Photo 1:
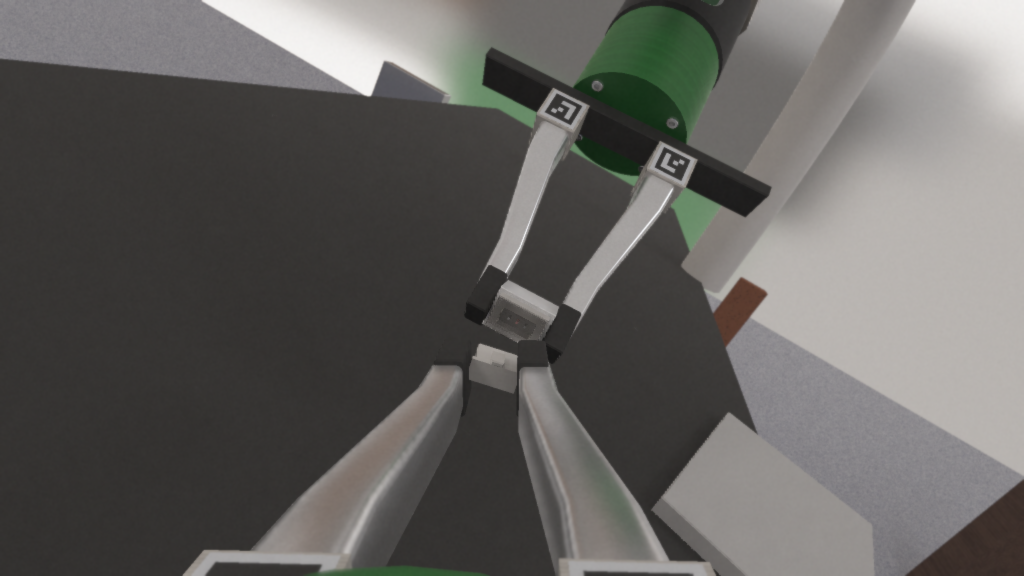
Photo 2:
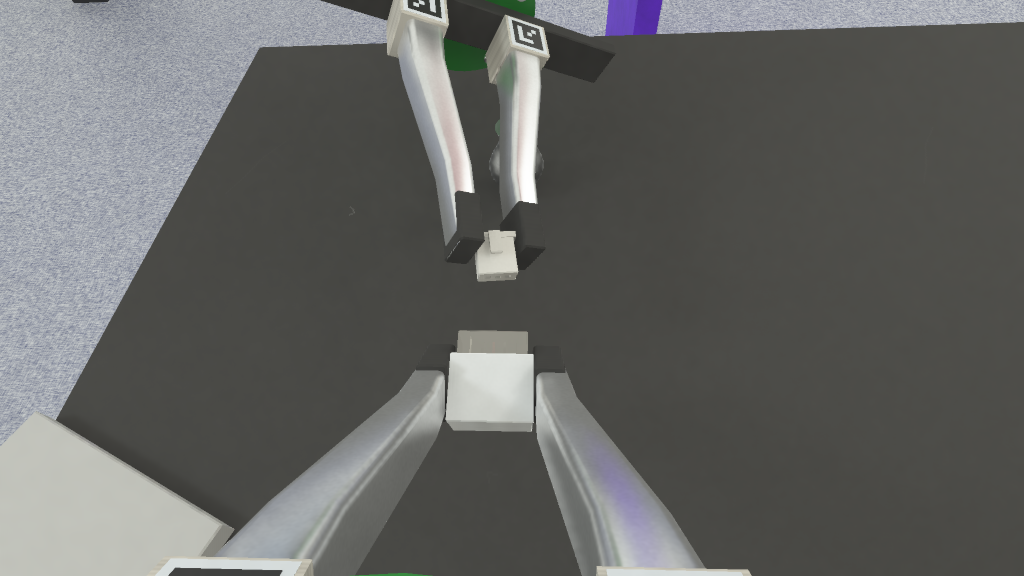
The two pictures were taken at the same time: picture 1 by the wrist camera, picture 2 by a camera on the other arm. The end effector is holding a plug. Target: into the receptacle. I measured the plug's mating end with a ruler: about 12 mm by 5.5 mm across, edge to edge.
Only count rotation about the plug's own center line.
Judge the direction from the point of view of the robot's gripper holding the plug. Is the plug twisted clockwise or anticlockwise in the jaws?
clockwise
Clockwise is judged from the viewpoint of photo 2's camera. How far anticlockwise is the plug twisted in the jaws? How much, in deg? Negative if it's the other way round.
17.6
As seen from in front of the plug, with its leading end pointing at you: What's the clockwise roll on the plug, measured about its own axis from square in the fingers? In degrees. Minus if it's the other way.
-17.6
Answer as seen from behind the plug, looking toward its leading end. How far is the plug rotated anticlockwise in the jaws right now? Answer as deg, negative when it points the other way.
-17.6
